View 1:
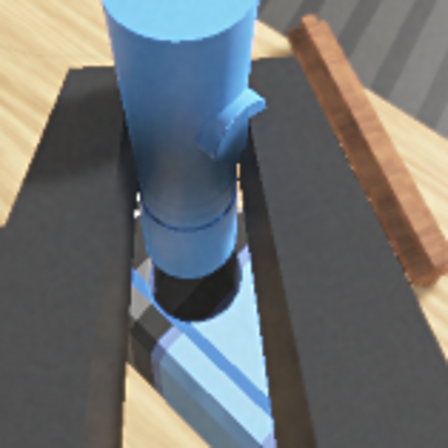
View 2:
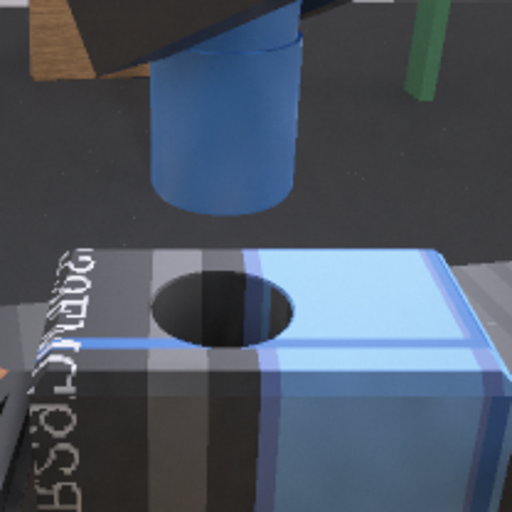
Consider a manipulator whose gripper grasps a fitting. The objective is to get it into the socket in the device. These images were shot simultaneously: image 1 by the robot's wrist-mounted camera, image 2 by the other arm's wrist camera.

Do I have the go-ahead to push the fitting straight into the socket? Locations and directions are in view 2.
Yes. It's lined up and straight, so slide it straight in.
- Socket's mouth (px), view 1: (194, 274)
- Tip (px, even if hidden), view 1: (190, 234)
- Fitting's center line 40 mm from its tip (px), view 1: (182, 40)
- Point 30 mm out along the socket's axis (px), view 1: (190, 162)
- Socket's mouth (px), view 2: (221, 306)
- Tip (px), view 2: (221, 186)
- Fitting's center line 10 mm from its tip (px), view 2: (225, 71)
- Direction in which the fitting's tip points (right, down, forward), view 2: [0.00, 0.90, 0.44]
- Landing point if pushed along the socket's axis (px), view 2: (218, 307)
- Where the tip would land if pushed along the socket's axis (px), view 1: (191, 274)
